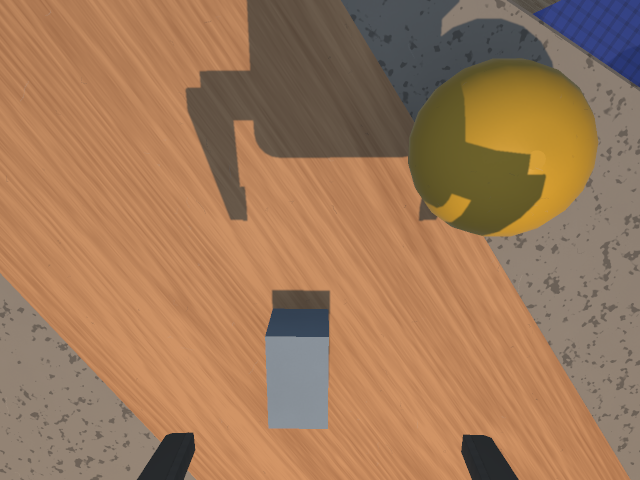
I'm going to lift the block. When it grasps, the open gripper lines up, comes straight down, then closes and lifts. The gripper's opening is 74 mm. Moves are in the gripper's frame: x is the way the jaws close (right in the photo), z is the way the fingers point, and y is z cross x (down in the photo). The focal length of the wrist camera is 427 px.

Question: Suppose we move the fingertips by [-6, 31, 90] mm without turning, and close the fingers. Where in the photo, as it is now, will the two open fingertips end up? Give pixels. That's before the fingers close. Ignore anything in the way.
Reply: [241, 359] and [389, 359]

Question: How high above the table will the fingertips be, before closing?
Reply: 12 mm

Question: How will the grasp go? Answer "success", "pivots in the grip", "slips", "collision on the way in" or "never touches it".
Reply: success

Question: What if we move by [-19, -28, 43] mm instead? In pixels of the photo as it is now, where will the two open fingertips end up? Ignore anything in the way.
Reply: [171, 288] and [379, 288]

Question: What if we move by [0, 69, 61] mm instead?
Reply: [247, 466] and [408, 467]

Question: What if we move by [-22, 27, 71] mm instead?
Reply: [197, 373] and [359, 374]
